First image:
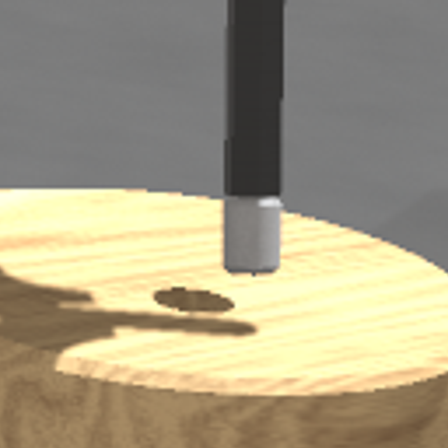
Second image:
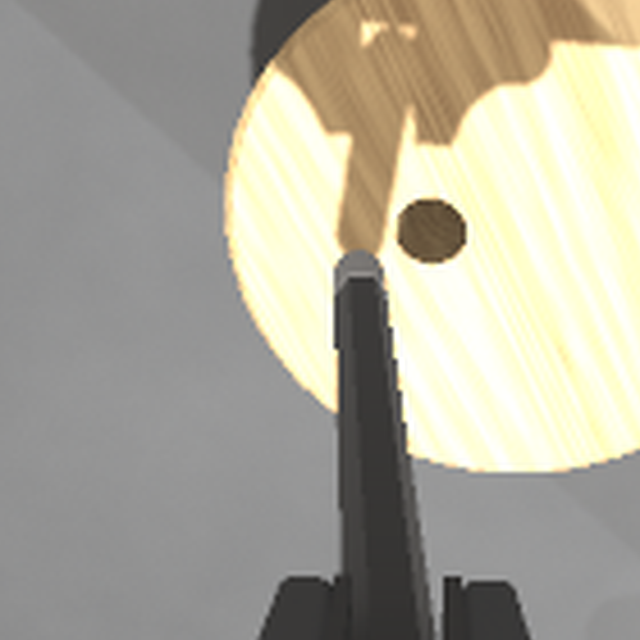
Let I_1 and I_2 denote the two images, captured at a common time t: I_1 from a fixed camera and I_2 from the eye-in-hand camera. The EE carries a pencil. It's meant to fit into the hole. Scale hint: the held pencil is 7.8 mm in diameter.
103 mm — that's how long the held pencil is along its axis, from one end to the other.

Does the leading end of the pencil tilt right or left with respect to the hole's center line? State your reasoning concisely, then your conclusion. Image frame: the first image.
Leading end at [251, 273]
30 mm back along its center line: [254, 43]
If it were straight, that would be at [279, 50]
The difference has a component of 25.1 px left
At about 7.73 px/mm, that's 25.1 / 7.73 = 3.2 mm
Its tail end leans asin(3.2 / 30) = 6° that way, so its leading end points right
Answer: right
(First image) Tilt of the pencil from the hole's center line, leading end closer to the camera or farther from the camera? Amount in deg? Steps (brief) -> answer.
If it were straight, the pencil would be seen about 74° from end-on
It's seen about 85° from end-on
Its tail end leans 85 - 74 = 11° farther from the camera, so its leading end points closer to the camera
Answer: closer, 11 degrees
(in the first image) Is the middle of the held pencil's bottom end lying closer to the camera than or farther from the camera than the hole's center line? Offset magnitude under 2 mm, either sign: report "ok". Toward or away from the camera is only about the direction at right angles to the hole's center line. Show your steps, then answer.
The first image: leading end at [251, 273], hole at [192, 300]
The second image: leading end at [358, 271], hole at [430, 231]
Let g be the gap along the axis, d the offset away from the first image's camera, and s the offset to the right in the first image
s ≈ 7.2 mm
In the first image it looks 4.5 mm out along the axis: 0.96 g + 0.29 d = 4.5
In the second image it looks -8.5 mm across the axis (right is positive): 1.0 d - 0.05 s = -8.5
Solving: g = 7.1 mm, d = -8.1 mm
Answer: closer
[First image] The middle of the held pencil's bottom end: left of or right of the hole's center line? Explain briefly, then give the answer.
Leading end at [251, 273], hole at [192, 300]
Gap along the axis ≈ 7.2 mm
Pushed straight in, it lands at [244, 325]
Its miss has a component of 54.1 px right
Scale that way ≈ 7.47 px/mm
Offset = 54.1 / 7.47 = 7.2 mm
Answer: right
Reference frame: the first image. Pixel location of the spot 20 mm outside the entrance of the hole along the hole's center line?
[210, 157]
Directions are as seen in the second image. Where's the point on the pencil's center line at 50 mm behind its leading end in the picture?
[373, 446]
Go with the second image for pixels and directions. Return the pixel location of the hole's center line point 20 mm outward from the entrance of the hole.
[413, 286]
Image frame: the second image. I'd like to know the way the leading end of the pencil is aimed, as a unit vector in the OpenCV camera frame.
[-0.10, -0.32, 0.94]
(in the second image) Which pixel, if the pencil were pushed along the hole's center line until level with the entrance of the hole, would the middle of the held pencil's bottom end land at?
[366, 252]
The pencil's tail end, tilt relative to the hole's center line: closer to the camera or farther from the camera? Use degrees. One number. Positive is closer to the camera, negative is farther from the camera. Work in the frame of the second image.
6
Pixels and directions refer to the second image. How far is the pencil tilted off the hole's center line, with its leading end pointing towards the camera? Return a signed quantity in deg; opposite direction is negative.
-6
